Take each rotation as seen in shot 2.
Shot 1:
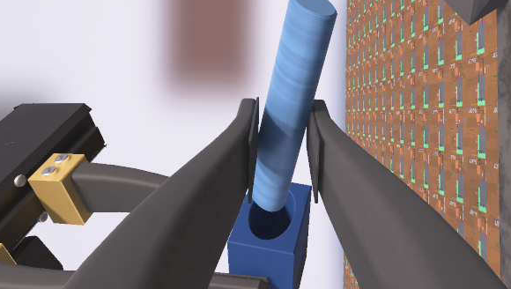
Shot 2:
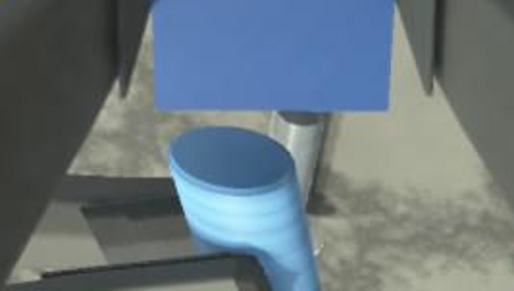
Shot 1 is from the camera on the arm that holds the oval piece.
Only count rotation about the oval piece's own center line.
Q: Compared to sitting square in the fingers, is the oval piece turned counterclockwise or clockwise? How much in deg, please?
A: 10.7 deg clockwise
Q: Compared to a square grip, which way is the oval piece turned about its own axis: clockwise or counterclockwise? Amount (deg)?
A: 10.7 deg clockwise
